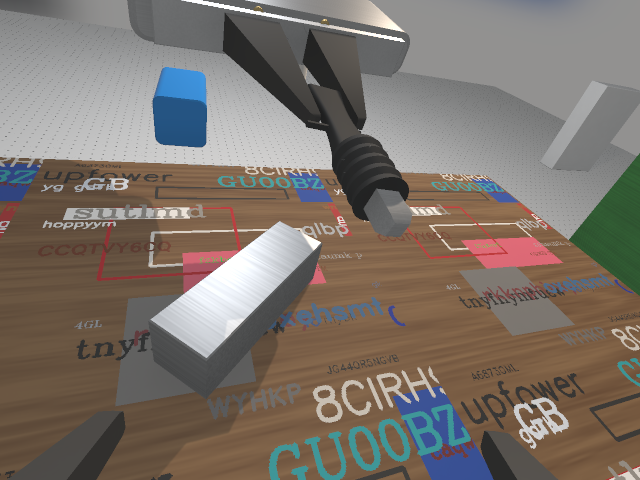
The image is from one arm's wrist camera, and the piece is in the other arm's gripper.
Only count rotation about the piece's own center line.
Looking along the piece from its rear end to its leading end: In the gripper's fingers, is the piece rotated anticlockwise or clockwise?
Anticlockwise

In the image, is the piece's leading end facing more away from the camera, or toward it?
Toward

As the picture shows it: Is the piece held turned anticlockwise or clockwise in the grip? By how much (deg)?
Clockwise, 7.8°

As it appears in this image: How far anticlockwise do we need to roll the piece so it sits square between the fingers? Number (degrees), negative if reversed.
7.8
